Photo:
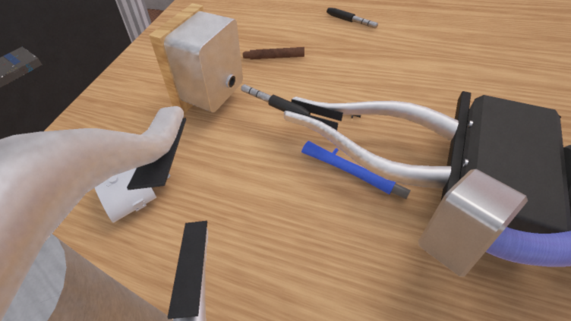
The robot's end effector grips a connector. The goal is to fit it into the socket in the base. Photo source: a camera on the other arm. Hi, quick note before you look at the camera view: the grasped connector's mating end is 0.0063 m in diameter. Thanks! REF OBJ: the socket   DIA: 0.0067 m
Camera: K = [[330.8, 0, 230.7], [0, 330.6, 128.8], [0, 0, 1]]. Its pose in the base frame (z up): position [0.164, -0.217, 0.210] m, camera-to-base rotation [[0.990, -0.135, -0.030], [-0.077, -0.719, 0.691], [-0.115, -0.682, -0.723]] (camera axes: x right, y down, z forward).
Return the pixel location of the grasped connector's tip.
(242, 87)
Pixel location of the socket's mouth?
(232, 81)
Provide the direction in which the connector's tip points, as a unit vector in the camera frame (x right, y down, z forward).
[-0.77, -0.40, 0.50]
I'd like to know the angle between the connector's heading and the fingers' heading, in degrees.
10°
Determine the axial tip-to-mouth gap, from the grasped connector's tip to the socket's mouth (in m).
0.0121 m
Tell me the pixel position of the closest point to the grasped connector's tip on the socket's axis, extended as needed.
(243, 85)
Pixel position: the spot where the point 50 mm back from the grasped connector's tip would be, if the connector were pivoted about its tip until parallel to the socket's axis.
(296, 105)
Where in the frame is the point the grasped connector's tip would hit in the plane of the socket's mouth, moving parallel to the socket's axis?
(230, 83)
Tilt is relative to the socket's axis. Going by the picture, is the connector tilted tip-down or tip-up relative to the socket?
tip-up
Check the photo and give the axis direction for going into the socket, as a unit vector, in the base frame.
[-0.79, 0.62, 0.00]
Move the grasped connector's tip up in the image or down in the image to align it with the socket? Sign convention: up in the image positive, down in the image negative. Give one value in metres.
0.0019
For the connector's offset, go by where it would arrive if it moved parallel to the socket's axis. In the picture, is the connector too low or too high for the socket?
It's too low in the picture.
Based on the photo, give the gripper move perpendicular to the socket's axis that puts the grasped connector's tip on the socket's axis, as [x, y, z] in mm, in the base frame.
[1.3, 1.6, 0.5]
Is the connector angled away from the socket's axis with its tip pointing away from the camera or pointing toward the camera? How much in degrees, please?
Away, 4°
